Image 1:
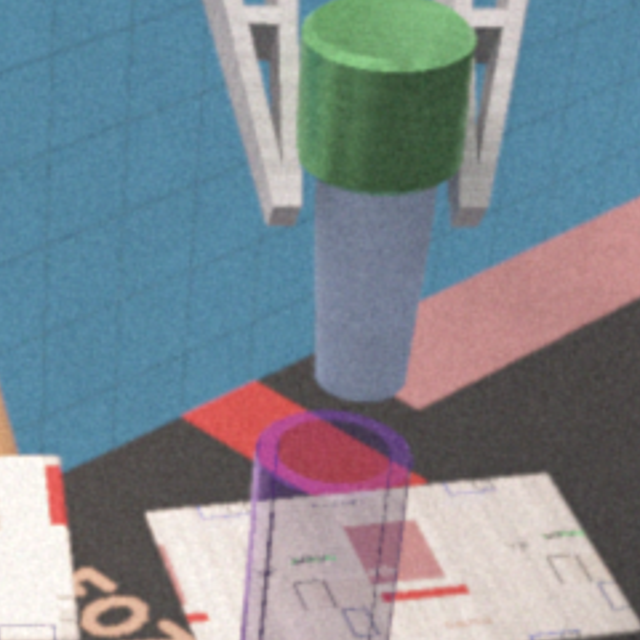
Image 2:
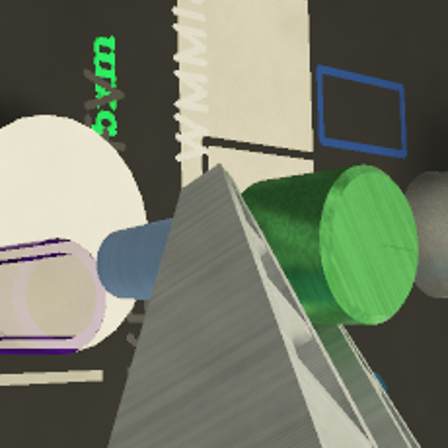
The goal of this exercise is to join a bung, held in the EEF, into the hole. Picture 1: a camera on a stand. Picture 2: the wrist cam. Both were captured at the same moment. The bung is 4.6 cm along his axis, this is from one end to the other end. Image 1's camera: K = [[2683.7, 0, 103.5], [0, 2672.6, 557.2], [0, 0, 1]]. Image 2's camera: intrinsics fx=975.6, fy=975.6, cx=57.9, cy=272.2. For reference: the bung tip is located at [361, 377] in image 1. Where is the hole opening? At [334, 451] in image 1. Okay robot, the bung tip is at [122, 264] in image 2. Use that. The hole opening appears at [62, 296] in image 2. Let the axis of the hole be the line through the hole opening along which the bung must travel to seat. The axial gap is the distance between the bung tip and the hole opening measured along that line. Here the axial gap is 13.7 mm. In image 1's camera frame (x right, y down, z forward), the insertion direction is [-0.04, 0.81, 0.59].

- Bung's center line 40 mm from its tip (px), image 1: [385, 74]
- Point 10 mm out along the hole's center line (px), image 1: [341, 383]
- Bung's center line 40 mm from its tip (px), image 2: [335, 247]
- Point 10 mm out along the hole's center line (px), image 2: [100, 293]
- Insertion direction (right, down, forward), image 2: [-0.59, 0.06, 0.80]
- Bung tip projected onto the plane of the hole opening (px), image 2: [70, 270]
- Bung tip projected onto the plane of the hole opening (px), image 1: [350, 471]
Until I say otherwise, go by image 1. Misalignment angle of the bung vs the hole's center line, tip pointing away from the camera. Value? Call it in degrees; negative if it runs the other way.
0.4
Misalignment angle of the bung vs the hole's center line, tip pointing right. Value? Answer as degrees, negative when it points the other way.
1.5
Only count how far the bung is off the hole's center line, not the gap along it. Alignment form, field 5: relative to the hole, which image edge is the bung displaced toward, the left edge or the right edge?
Right edge
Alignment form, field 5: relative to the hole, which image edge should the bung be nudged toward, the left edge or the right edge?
Left edge
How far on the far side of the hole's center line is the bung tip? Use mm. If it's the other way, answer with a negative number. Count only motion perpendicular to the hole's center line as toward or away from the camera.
-4.1
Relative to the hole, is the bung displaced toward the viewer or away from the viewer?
Toward the viewer
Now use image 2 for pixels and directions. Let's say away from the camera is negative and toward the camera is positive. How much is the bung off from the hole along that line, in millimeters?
-2.1 mm
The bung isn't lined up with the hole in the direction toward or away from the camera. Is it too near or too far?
Too far
